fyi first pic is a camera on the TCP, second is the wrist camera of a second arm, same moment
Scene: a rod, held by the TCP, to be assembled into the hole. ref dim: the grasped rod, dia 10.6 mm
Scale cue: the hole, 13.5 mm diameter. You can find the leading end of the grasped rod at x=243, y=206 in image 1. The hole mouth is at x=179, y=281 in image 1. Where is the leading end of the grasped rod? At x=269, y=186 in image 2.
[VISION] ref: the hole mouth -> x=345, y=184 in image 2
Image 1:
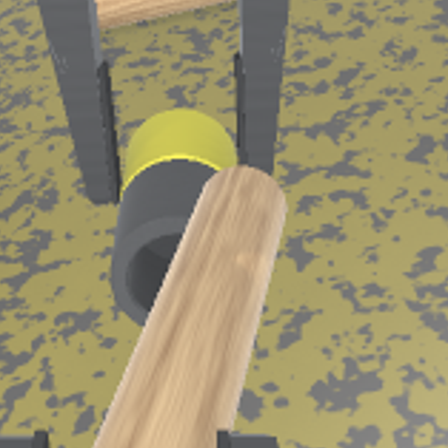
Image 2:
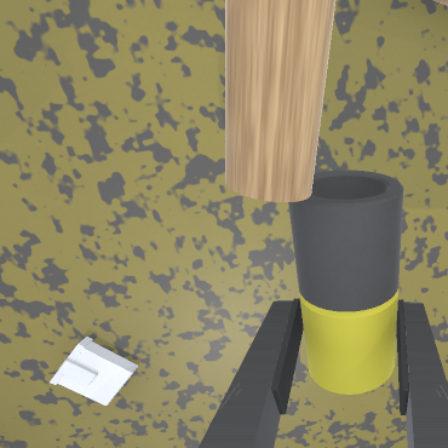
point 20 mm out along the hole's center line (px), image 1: x=177, y=370
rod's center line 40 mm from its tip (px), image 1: x=172, y=417
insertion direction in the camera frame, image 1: [-0.02, -0.63, 0.78]
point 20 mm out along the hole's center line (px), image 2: x=340, y=33
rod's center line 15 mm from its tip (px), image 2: x=278, y=50
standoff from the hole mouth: 0.003 m
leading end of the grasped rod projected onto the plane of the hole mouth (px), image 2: x=273, y=209
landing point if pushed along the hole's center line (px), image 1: x=241, y=195
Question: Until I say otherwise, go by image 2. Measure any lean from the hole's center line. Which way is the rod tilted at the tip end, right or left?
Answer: Left
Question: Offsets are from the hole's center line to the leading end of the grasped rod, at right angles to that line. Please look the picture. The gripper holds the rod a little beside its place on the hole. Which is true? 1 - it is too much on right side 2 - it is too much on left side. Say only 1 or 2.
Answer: 2
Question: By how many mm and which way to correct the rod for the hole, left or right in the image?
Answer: 11 mm right
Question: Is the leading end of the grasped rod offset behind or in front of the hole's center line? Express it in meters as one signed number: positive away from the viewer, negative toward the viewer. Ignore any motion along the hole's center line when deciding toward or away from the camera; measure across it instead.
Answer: -0.010
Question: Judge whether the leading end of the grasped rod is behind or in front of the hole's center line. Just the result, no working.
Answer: in front
